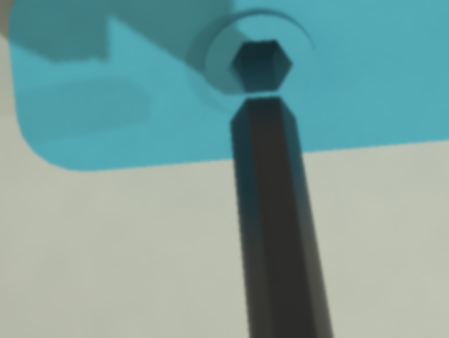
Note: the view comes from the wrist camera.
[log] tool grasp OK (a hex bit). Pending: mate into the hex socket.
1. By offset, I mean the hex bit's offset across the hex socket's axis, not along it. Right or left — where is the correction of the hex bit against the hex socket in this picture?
Right

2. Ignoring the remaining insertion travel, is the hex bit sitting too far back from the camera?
Yes.

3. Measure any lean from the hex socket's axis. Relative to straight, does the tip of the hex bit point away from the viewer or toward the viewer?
toward
